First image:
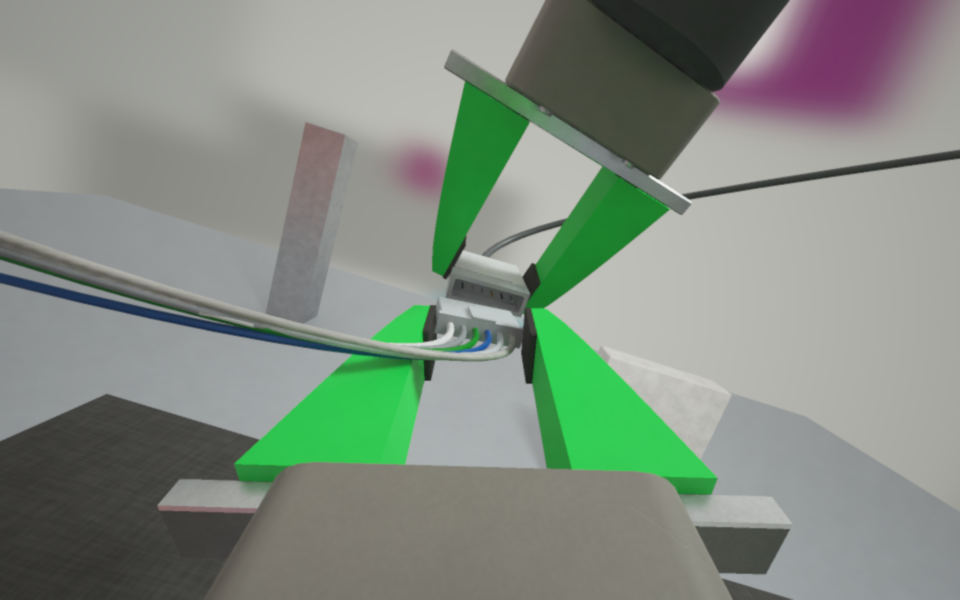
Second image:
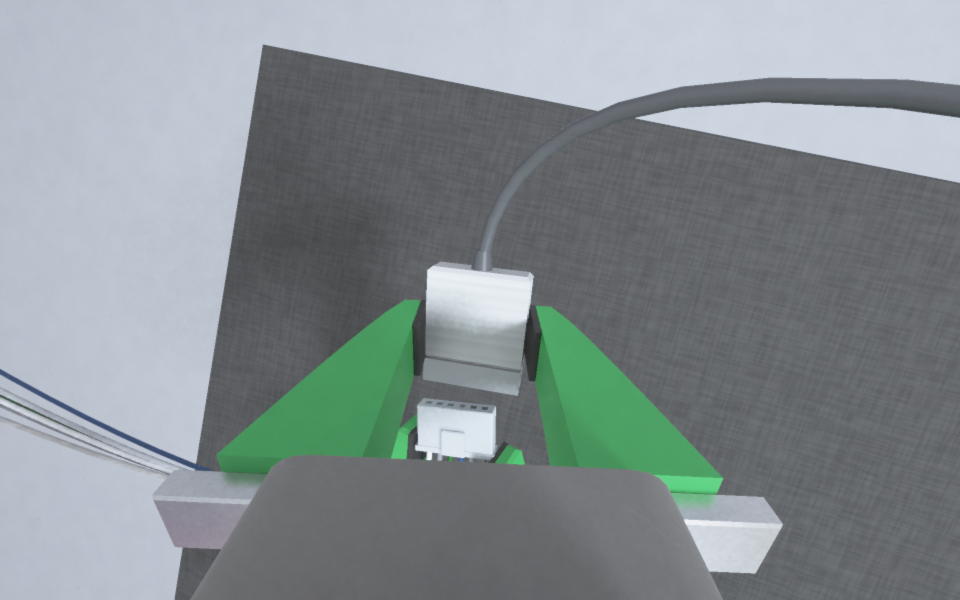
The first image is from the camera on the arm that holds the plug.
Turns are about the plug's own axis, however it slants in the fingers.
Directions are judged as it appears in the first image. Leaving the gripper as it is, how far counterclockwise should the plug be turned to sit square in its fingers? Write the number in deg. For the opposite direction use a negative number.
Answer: 14

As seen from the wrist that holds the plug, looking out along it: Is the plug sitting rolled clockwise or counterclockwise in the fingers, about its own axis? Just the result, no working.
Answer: clockwise

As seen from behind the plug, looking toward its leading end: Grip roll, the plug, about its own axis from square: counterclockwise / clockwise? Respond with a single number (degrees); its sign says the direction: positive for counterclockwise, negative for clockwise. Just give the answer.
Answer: -14

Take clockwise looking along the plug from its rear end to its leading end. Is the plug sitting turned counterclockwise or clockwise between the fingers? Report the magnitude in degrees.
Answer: clockwise, 14 degrees
